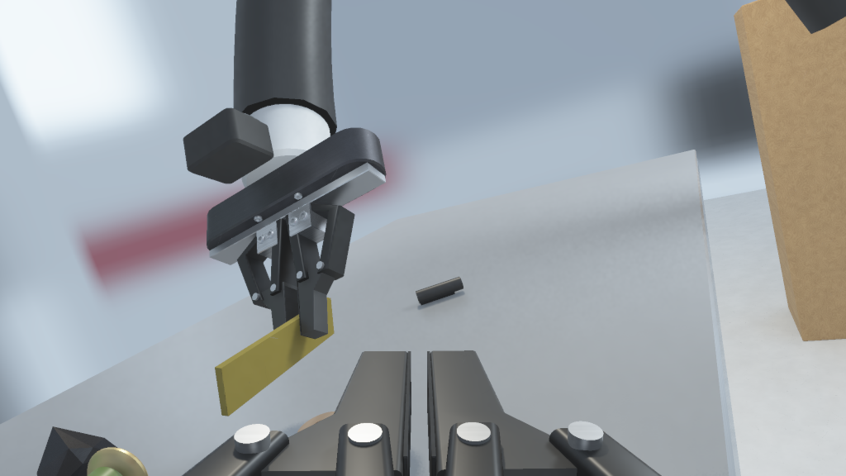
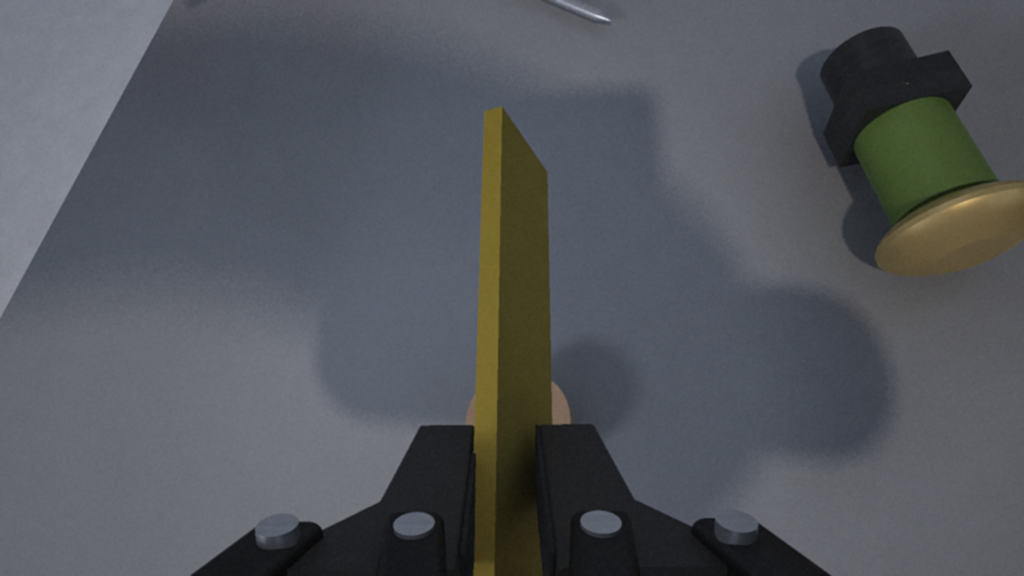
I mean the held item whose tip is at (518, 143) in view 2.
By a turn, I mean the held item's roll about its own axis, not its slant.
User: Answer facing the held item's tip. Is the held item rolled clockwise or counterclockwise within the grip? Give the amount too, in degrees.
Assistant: clockwise, 24 degrees
